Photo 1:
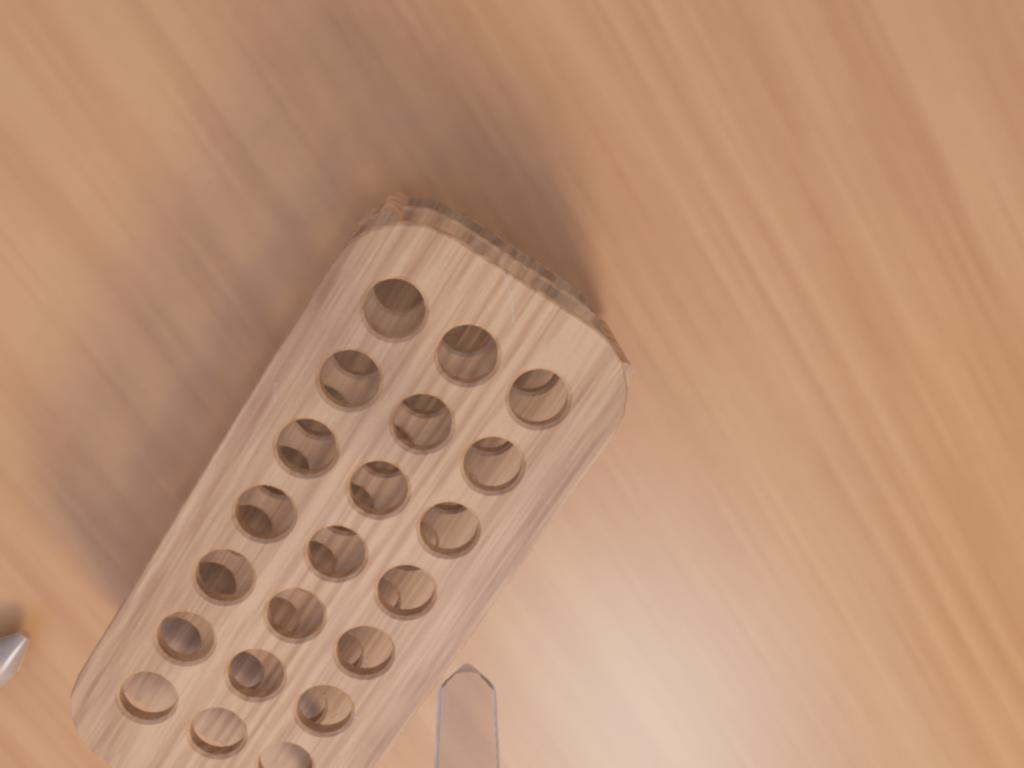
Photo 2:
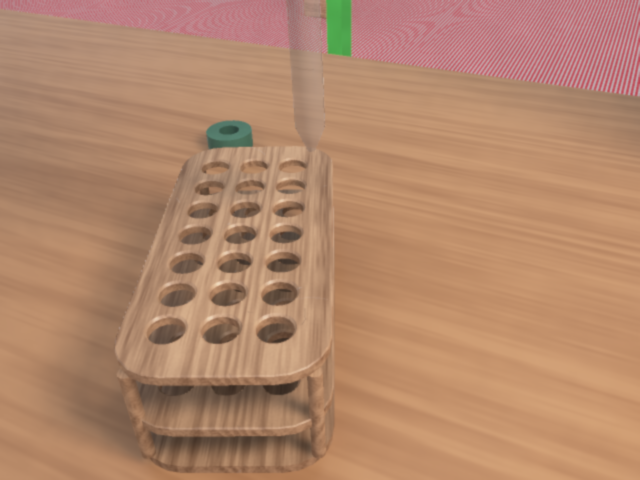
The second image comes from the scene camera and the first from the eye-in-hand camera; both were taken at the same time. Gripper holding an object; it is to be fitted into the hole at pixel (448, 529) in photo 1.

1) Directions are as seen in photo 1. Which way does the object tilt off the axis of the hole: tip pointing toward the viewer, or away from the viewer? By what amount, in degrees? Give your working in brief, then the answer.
Tip at x=467, y=669
20 mm back along its center line: x=467, y=729
If it were straight, that would be at x=467, y=730
The difference has a component of 1.4 px toward the viewer
At about 4.81 px/mm, that's 1.4 / 4.81 = 0.3 mm
Its back end leans asin(0.3 / 20) = 1° that way, so its tip points away from the viewer
Answer: away, 1 degree
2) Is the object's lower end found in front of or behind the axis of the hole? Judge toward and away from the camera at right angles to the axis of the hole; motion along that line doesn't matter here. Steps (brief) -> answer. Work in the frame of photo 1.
Photo 1: tip at x=467, y=669, hole at x=448, y=529
Photo 2: tip at x=311, y=150, hole at x=288, y=207
Let g be the gap along the axis, d the offset away from photo 1's camera, and s the offset to the right in photo 1
s ≈ 4.0 mm
In photo 1 it looks 27.3 mm out along the axis: 0.42 g + 0.91 d - 0.02 s = 27.3
In photo 2 it looks 21.0 mm out along the axis: 0.84 g - 0.48 d + 0.24 s = 21.0
Solving: g = 32.5 mm, d = 15.1 mm
Answer: behind
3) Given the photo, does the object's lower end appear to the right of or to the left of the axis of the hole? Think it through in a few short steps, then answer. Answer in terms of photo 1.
Tip at x=467, y=669, hole at x=448, y=529
Gap along the axis ≈ 32.6 mm
Pushed straight in, it lands at x=465, y=590
Its miss has a component of 17.7 px to the right
Scale that way ≈ 4.44 px/mm
Offset = 17.7 / 4.44 = 4.0 mm
Answer: right
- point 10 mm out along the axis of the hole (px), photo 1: x=448, y=549
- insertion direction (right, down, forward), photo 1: [-0.05, -0.29, 0.96]
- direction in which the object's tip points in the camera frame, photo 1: [-0.04, -0.27, 0.96]
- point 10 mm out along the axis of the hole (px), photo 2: x=286, y=187
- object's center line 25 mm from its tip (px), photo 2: x=307, y=87
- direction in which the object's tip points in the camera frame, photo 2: [0.04, 0.82, 0.58]
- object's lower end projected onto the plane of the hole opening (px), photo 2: x=314, y=221
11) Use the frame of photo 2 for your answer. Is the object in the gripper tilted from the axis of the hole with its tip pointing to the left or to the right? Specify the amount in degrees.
right, 1 degree
